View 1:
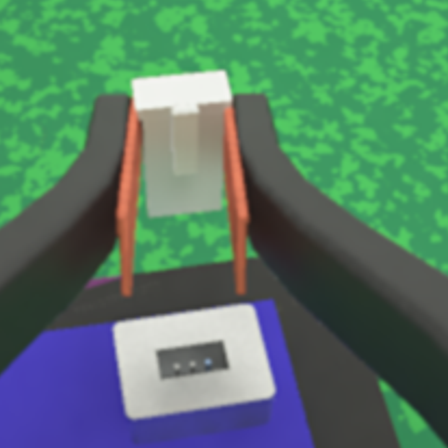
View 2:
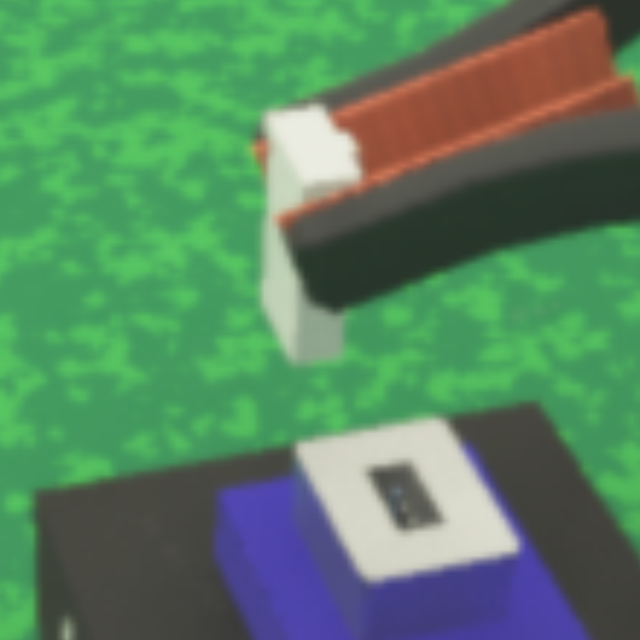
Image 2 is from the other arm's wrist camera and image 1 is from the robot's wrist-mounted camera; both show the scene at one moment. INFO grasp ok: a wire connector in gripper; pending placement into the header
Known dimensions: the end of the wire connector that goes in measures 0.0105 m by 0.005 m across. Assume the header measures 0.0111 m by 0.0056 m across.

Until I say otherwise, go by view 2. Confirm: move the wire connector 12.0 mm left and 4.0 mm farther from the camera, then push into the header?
No. That move goes the wrong way. Move the wire connector 12.0 mm right and 4.0 mm farther from the camera. Then slide it straight in.

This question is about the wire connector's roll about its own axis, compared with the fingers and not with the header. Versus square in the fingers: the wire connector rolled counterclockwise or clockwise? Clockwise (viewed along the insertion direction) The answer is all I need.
counterclockwise

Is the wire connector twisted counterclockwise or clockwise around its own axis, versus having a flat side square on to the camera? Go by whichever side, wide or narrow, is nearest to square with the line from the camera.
counterclockwise

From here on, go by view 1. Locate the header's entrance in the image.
(192, 359)

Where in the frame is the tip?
(183, 201)

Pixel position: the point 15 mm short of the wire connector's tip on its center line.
(181, 128)

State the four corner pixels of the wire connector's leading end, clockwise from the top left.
(145, 192), (216, 184), (221, 210), (149, 218)

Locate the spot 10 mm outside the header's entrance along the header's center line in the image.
(191, 325)

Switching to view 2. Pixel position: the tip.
(301, 332)

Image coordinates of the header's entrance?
(404, 496)

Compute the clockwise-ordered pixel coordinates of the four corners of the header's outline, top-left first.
(362, 468), (410, 460), (447, 524), (398, 533)

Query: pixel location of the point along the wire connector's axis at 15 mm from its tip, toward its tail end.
(309, 206)

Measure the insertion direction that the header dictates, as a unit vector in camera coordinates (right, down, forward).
[-0.05, 0.74, 0.67]

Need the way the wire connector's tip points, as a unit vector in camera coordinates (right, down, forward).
[-0.05, 0.74, 0.67]

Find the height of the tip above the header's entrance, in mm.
23.6

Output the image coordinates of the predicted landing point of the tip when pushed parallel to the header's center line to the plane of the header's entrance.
(290, 511)

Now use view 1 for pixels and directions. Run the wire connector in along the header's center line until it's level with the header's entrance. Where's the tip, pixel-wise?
(185, 293)
